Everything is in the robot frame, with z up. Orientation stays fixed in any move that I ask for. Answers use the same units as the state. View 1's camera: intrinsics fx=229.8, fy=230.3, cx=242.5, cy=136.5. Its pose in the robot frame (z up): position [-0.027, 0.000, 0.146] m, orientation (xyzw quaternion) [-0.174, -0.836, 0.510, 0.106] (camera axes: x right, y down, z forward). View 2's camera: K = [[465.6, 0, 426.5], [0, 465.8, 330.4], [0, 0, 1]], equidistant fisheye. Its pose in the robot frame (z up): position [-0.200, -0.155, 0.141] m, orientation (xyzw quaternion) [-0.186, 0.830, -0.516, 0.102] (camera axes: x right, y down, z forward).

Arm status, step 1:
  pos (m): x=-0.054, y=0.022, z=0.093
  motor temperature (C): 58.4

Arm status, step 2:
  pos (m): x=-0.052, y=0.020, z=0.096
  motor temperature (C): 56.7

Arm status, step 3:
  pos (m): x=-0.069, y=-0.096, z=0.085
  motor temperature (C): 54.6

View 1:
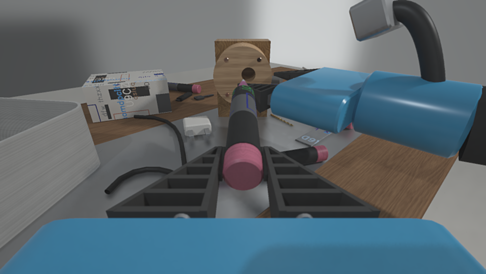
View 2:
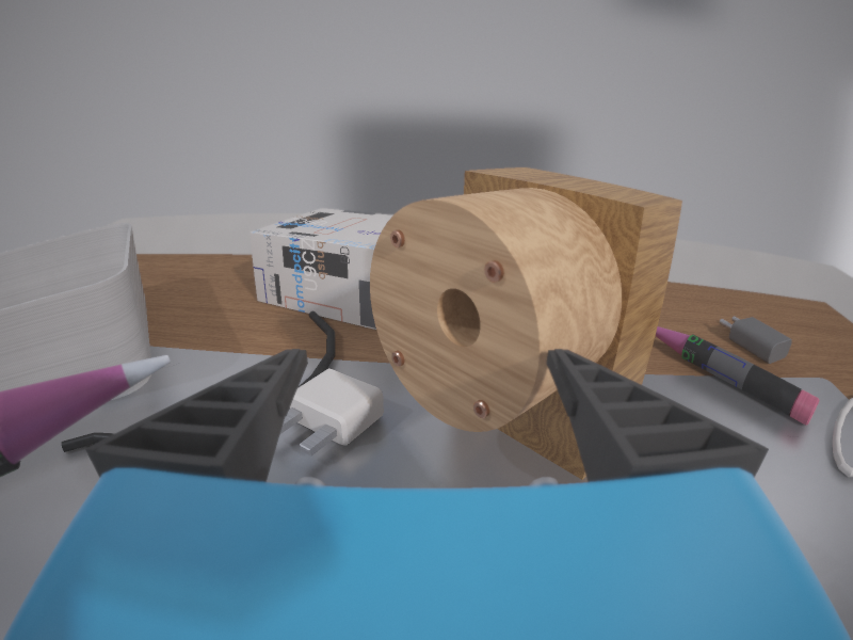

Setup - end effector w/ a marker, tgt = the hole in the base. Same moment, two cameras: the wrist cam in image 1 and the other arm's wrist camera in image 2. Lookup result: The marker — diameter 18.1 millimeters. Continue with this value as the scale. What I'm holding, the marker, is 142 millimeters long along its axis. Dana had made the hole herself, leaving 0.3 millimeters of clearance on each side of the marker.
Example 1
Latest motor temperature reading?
54.6 C
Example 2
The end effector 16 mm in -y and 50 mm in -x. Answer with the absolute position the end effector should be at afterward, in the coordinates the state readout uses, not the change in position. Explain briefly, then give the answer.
Now at x=-0.069, y=-0.096, z=0.085
Move by x=-0.050, y=-0.016, z=0.000
x: -0.069 - 0.050 = -0.119
y: -0.096 - 0.016 = -0.112
z: 0.085 + 0.000 = 0.085
Answer: x=-0.119, y=-0.112, z=0.085
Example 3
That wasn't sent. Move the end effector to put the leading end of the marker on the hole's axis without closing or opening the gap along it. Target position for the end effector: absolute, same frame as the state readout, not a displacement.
x=-0.075, y=-0.093, z=0.072
